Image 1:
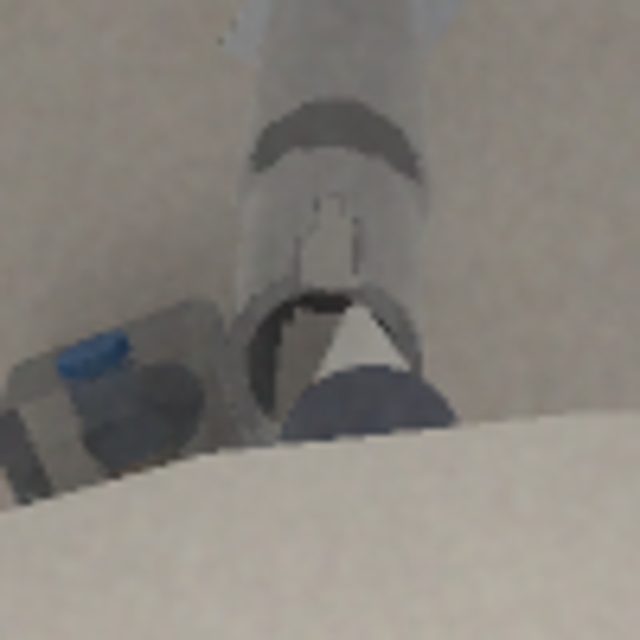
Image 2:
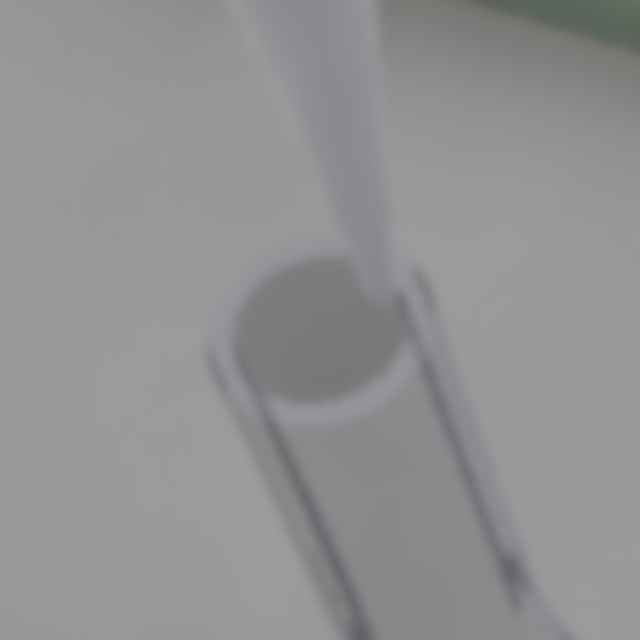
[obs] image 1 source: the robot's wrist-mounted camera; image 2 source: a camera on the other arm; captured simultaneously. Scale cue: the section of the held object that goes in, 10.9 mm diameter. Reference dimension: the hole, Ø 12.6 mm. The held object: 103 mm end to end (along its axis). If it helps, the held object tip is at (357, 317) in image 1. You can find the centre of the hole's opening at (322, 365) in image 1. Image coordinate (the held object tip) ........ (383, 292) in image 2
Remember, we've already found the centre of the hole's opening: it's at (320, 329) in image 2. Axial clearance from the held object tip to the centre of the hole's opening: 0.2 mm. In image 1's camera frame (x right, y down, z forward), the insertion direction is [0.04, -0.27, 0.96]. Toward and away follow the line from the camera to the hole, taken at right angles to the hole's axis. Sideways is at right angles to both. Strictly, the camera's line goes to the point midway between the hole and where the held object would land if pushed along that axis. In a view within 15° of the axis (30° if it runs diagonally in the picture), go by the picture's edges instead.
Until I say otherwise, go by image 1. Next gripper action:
Swing the held object's rear end 4 degrees further from the camera, pivoting on its tip. Move the held object 2.6 mm to the left and 4.4 mm further from the camera. Then slide it straight in.
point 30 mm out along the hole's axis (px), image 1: (314, 490)
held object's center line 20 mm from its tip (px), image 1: (363, 377)
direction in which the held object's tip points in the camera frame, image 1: [0.01, -0.21, 0.98]
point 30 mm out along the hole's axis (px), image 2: (210, 66)
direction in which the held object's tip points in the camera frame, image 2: [-0.02, 0.54, 0.84]
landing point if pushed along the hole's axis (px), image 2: (384, 294)
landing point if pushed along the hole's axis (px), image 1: (357, 316)
